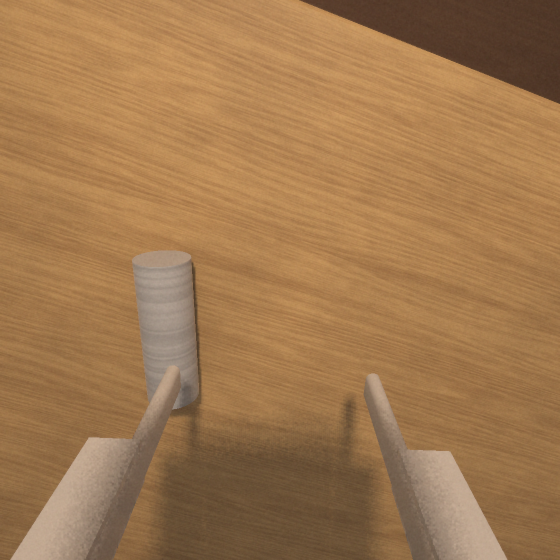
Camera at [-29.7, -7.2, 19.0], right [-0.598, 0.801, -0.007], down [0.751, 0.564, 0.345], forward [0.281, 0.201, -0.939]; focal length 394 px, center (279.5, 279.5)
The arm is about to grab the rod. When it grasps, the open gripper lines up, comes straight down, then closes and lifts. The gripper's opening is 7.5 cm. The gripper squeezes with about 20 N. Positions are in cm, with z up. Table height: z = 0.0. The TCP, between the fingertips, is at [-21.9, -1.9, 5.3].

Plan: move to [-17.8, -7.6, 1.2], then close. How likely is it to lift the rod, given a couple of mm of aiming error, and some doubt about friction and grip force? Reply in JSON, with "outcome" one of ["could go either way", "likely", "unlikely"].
{"outcome": "likely"}

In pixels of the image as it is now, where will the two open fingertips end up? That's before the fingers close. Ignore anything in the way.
[62, 327] and [210, 333]

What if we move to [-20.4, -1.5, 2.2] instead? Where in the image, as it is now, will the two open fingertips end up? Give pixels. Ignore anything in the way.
[186, 366] and [337, 372]

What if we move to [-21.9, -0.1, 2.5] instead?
[226, 362] and [380, 368]

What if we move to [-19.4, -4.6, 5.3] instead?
[92, 384] and [273, 392]

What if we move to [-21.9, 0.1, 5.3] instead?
[222, 401] and [400, 408]

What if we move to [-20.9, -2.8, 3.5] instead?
[160, 359] and [325, 366]

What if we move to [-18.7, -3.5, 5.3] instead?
[109, 410] and [285, 416]
